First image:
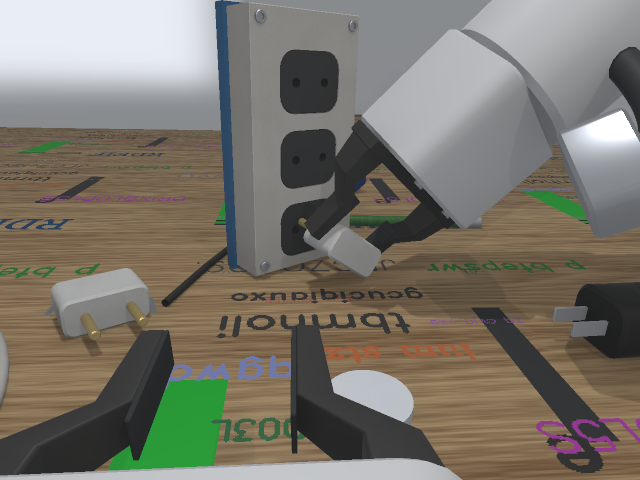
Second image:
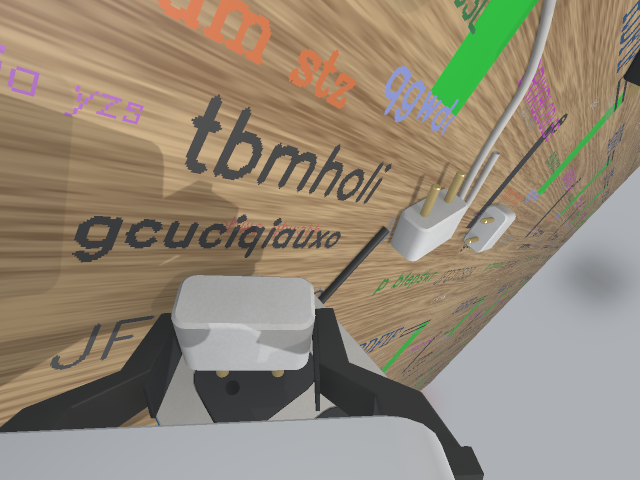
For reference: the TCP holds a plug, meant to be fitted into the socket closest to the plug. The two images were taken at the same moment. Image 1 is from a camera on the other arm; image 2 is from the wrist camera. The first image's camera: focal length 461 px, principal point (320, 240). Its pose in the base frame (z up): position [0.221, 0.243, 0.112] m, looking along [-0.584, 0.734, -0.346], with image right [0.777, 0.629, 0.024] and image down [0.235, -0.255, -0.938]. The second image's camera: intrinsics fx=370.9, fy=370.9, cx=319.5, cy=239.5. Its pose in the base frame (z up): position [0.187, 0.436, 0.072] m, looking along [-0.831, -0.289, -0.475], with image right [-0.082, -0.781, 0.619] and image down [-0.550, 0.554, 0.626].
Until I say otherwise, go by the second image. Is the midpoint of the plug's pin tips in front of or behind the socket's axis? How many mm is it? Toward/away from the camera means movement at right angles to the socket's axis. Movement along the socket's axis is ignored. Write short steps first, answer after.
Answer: The second image: tip at (250, 371), socket at (256, 371)
The first image: tip at (311, 228), socket at (308, 227)
Let g be the gap along the axis, d the offset away from the second image's camera, and s the offset to the right in the second image
s ≈ -2.0 mm
In the second image it looks 0.1 mm out along the axis: 0.37 g + 0.93 d + 0.02 s = 0.1
In the first image it looks 1.9 mm out along the axis: 0.67 g + 0.06 d - 0.74 s = 1.9
Solving: g = 0.6 mm, d = -0.1 mm
=> 0.1 mm in front
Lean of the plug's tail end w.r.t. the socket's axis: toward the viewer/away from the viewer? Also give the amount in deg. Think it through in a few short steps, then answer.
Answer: If it were straight, the plug would be seen about 22° from end-on
It's seen about 26° from end-on
Its tail end leans 26 - 22 = 4° away from the viewer, so its tip points toward the viewer
=> 4 deg away
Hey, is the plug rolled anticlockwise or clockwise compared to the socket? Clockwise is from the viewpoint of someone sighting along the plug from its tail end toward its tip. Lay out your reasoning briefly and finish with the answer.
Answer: Across its tip, its midline runs from (216, 372) to (283, 371)
Matched to the socket, that would run from (220, 391) to (278, 354)
So it's rolled about 36° clockwise
=> clockwise
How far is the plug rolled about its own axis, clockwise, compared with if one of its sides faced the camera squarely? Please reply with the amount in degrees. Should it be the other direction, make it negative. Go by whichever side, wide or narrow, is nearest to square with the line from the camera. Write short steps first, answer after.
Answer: Across its tip, its midline runs from (216, 372) to (283, 371)
Square to the camera, that would run from (216, 376) to (283, 367)
So it's rolled about 8° clockwise
=> 8
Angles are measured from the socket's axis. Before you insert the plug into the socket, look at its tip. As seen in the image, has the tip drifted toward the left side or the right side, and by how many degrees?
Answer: The left side, 2 degrees
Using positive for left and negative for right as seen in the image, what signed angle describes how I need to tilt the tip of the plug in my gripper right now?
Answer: -2°
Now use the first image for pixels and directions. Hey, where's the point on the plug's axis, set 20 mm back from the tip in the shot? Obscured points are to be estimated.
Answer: (331, 239)
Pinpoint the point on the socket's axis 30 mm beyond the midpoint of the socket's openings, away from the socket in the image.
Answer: (342, 241)
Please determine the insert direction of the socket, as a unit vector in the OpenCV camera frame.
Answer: [-0.63, -0.28, 0.72]
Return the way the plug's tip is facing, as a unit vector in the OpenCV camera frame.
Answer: [-0.57, -0.34, 0.74]
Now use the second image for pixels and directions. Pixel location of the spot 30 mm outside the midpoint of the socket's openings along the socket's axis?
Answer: (251, 331)
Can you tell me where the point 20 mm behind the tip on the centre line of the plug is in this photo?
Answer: (248, 342)
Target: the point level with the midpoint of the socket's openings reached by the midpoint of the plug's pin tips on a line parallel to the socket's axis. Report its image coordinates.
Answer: (250, 372)
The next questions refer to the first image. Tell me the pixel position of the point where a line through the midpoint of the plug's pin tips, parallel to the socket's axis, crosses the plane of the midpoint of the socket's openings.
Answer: (310, 227)
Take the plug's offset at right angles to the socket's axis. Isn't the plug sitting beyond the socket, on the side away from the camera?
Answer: Yes
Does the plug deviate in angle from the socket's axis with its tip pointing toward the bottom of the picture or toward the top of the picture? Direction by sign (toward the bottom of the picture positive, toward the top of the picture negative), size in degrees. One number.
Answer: -4
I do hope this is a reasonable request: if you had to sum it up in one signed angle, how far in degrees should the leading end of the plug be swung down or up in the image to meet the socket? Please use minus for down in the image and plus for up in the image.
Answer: -4°
